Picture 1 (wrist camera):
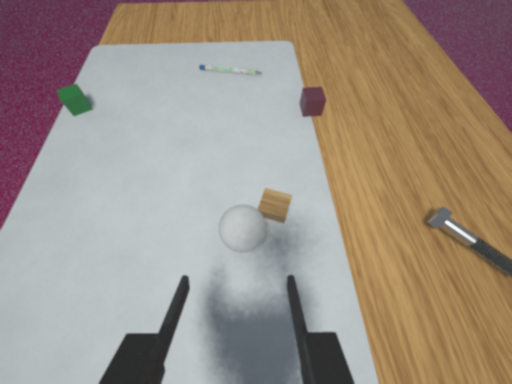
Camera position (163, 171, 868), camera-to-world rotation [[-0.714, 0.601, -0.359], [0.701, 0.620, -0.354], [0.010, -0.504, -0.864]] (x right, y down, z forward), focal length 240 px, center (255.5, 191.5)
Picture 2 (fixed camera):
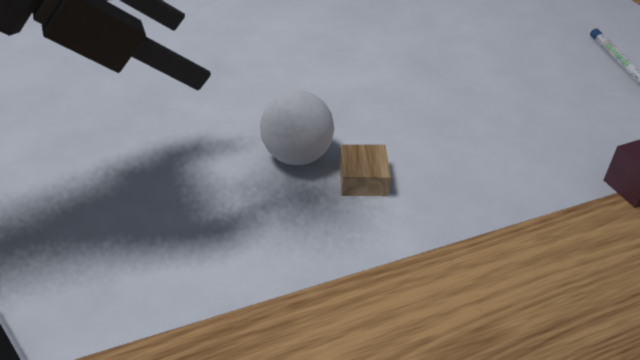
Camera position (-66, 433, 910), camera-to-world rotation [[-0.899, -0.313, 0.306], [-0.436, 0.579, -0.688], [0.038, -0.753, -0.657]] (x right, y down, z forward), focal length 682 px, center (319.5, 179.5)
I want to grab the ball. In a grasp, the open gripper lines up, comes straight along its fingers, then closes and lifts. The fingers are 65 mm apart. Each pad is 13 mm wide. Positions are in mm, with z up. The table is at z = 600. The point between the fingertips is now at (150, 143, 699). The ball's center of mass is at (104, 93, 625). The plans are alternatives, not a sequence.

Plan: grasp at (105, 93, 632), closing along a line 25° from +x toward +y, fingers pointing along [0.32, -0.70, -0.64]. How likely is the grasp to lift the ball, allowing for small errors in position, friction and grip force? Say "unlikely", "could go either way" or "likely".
likely

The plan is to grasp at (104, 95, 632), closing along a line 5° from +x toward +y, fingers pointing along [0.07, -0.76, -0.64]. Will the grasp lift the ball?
Yes

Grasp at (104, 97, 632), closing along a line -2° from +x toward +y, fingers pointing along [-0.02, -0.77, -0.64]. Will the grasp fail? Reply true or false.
false

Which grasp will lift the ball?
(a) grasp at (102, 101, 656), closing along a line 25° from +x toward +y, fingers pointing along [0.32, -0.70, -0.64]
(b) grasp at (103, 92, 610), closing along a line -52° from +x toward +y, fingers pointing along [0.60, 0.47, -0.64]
(b)

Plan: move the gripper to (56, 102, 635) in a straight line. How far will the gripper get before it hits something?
About 85 mm

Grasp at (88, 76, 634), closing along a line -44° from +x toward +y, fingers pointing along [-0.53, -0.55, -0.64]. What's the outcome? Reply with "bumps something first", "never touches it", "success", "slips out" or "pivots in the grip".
slips out

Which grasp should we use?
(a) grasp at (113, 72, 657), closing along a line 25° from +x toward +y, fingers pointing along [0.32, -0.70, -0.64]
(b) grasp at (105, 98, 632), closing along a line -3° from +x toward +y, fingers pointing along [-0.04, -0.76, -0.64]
(b)

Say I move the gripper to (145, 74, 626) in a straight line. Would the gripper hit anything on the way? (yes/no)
yes

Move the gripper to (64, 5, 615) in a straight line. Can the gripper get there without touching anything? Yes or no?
Yes
